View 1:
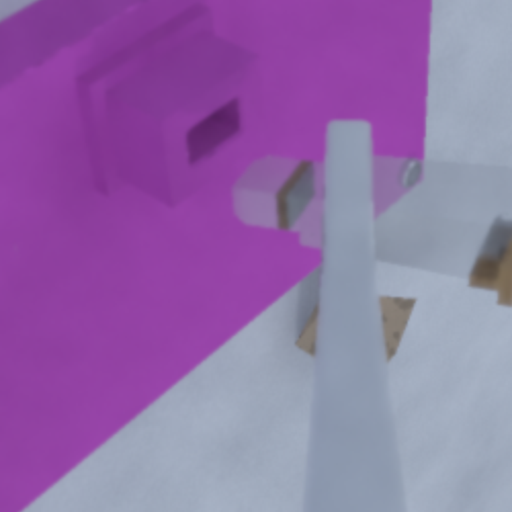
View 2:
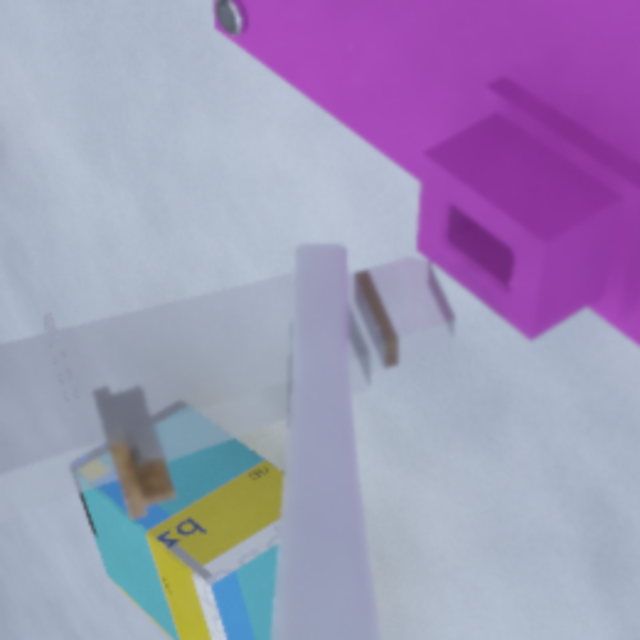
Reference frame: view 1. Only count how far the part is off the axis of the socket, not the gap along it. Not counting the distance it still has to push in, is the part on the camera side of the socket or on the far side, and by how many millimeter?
On the camera side, 1.8 mm.
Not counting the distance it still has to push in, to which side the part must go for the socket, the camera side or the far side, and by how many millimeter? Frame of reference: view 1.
To the far side, 1.8 mm.
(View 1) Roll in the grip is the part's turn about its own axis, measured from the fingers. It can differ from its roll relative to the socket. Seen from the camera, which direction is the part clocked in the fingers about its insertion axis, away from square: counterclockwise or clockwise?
clockwise
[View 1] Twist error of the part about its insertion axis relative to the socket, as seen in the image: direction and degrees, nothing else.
clockwise 8°
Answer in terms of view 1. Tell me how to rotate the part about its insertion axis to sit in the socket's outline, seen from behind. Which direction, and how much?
Counterclockwise, 8 degrees
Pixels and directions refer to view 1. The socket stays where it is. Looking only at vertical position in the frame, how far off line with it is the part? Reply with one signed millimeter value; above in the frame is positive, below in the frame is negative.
-4.3 mm
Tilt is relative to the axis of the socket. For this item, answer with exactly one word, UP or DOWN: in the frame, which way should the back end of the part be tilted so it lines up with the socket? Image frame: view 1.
DOWN
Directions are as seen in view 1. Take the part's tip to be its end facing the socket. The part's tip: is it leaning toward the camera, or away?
toward
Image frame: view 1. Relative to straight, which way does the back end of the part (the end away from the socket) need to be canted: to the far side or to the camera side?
Camera side
